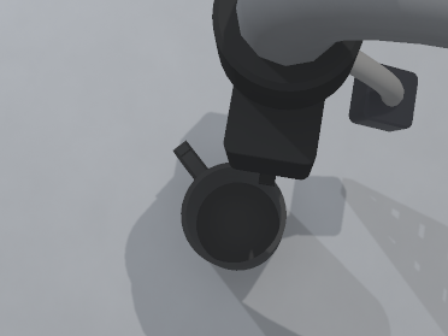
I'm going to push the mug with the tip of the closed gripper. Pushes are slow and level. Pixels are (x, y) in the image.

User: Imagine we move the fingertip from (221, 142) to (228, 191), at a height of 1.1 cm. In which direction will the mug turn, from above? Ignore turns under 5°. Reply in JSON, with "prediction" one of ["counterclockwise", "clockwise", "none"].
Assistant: {"prediction": "none"}

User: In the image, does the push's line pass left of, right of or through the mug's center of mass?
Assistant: Through it

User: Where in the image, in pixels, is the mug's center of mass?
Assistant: (231, 213)

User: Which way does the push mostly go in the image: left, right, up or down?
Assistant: down
